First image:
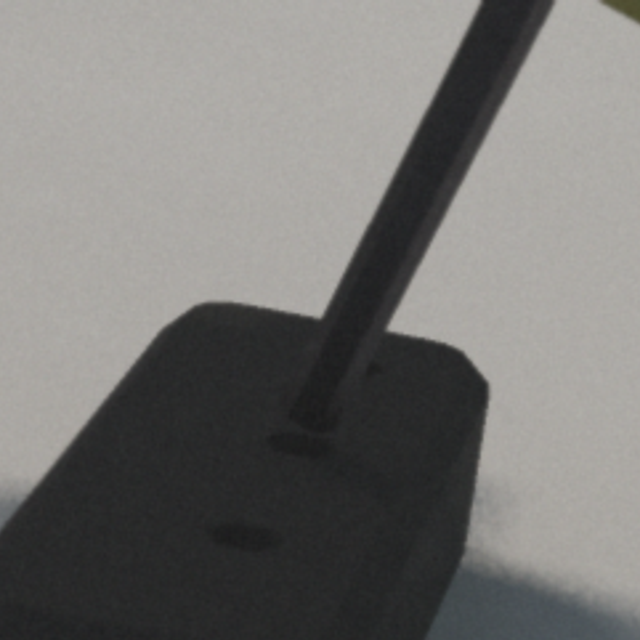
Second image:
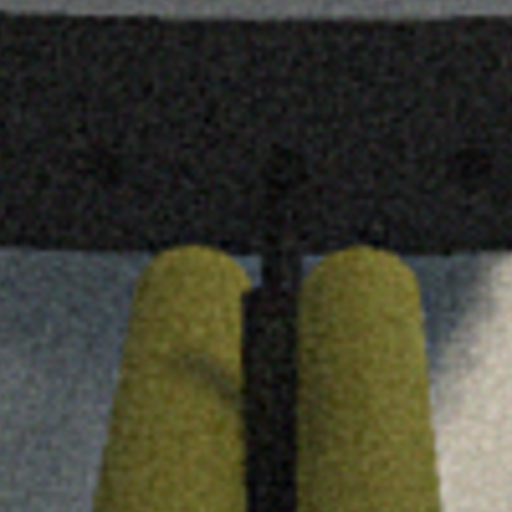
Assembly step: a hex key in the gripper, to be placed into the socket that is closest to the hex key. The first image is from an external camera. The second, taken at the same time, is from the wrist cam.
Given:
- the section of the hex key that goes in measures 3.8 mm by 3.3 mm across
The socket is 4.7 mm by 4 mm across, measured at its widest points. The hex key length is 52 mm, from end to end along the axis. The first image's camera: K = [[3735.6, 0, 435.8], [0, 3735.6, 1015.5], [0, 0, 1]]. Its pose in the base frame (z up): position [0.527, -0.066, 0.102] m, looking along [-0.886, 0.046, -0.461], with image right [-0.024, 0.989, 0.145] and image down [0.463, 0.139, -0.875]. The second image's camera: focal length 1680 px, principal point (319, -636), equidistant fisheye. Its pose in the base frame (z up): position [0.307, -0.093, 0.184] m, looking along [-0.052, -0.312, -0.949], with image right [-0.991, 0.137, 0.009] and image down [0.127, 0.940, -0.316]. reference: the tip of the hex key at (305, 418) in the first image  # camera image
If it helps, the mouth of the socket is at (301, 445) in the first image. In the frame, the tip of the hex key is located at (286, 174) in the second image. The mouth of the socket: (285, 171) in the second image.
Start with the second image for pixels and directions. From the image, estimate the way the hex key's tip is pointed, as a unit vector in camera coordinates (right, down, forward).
[0.00, 0.00, 1.00]
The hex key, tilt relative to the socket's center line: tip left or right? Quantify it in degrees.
Right, 0.5°
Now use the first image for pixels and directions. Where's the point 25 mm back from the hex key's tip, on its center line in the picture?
(493, 50)
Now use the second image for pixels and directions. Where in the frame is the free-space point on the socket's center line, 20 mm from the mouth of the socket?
(283, 209)
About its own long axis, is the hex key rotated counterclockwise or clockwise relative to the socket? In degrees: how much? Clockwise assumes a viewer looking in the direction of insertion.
Can't tell exactly from this view: somewhere between 8.0° clockwise and 20.0° counterclockwise. I'd look again from closer, or from another side.
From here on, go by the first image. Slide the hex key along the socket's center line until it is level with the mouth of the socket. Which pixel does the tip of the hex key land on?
(301, 445)
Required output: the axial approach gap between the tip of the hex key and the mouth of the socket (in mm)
2 mm
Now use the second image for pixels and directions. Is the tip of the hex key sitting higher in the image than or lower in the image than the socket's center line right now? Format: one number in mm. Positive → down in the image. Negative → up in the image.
0
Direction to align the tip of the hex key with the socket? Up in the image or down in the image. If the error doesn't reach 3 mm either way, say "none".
none
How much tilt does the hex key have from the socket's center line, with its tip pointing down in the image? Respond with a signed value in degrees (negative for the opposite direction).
-18.4
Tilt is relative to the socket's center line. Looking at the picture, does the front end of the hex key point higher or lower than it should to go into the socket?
higher
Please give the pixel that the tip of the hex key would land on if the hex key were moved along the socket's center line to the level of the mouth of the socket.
(286, 171)
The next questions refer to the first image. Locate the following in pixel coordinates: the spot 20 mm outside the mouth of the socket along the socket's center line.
(345, 117)
